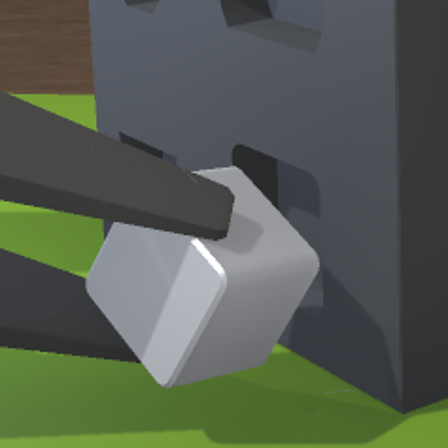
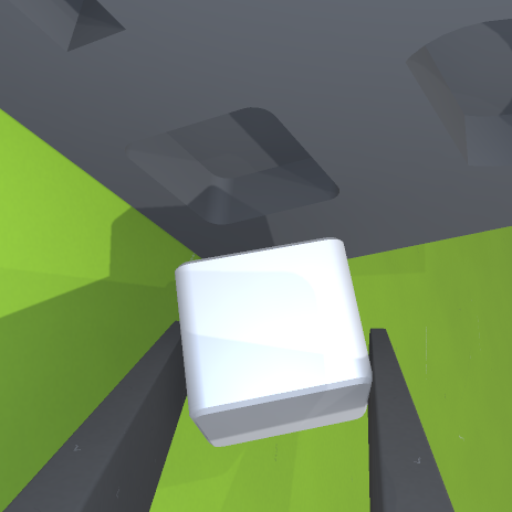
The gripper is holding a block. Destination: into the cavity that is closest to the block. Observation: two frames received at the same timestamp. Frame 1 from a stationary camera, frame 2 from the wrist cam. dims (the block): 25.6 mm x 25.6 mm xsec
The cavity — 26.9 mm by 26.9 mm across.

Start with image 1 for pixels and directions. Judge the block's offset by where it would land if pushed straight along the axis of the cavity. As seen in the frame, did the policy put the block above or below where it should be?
Below

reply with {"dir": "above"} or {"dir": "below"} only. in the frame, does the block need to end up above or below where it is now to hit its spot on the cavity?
{"dir": "above"}

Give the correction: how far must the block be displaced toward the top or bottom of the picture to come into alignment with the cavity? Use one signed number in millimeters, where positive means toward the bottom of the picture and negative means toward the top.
-4.9 mm

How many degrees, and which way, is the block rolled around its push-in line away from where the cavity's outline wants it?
27° clockwise.

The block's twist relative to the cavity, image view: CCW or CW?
CW

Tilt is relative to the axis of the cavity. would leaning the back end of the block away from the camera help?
yes

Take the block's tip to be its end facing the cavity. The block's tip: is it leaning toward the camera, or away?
away

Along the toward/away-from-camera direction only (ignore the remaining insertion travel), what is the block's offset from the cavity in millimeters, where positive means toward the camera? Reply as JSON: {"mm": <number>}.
{"mm": 10.2}

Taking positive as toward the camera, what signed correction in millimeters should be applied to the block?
-10.2 mm

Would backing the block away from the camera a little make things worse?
No

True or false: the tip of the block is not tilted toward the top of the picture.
True

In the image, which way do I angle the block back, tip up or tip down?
Tip up
